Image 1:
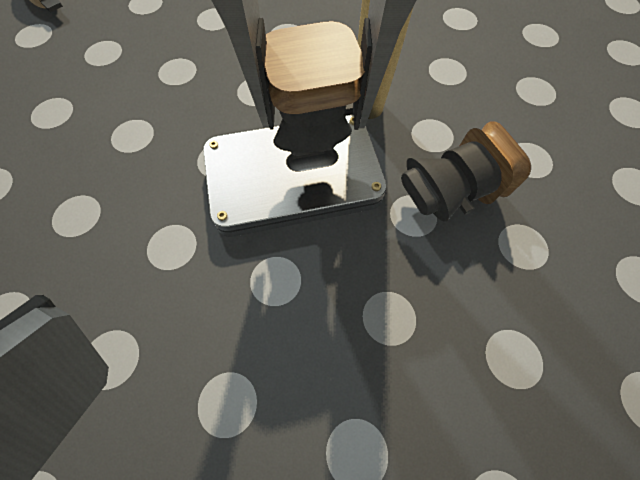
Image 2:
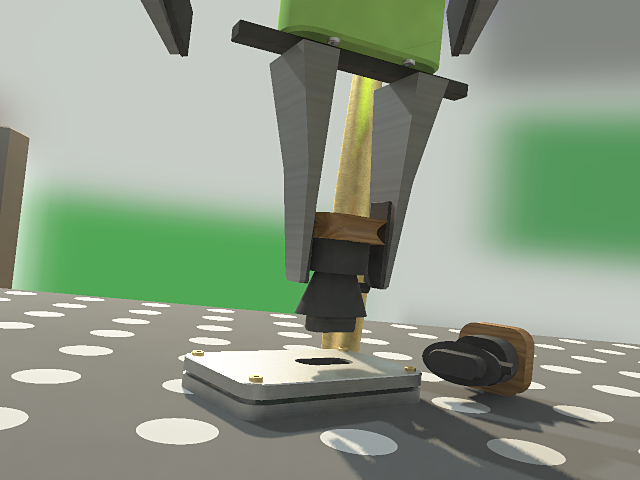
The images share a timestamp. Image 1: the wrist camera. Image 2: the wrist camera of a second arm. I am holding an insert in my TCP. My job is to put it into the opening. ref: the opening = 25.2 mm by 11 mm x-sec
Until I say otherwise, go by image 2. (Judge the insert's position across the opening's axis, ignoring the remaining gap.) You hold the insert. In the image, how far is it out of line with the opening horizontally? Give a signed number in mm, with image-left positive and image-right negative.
-1.1 mm
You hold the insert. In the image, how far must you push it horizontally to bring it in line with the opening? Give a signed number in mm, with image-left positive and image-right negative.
+1.1 mm
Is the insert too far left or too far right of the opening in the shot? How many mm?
Right, 1.1 mm
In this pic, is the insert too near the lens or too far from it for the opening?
Too near
